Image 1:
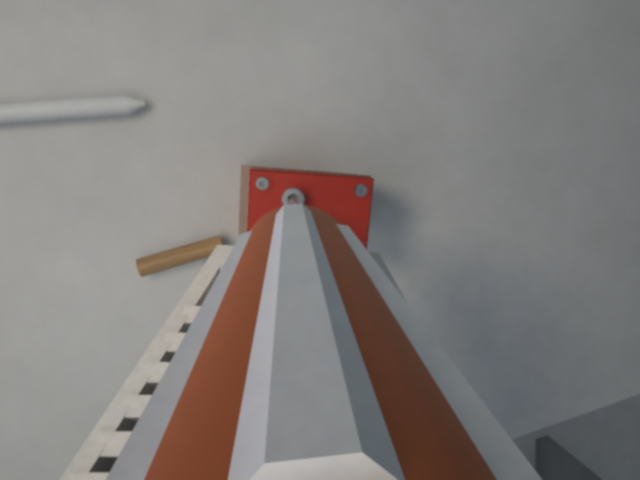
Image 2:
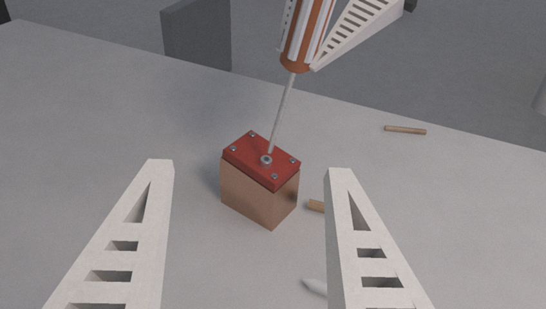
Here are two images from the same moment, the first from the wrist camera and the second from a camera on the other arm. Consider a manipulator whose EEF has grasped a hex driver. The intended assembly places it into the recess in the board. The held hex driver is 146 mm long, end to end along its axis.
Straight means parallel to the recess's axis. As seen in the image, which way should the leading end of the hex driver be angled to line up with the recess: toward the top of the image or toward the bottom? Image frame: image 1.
bottom

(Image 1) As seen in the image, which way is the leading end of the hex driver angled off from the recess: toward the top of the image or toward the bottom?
top

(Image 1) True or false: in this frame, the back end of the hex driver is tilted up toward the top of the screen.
False

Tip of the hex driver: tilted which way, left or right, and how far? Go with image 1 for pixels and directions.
2° to the right

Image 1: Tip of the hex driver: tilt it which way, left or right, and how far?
2° to the left

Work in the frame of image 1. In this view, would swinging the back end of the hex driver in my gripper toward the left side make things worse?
Yes

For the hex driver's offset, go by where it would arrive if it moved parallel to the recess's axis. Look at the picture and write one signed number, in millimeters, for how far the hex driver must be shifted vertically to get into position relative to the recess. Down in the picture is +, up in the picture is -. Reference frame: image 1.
-1.0 mm

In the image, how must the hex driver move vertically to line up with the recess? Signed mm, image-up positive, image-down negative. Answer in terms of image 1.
+1.0 mm

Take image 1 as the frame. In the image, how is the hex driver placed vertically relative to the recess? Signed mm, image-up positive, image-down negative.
-1.0 mm
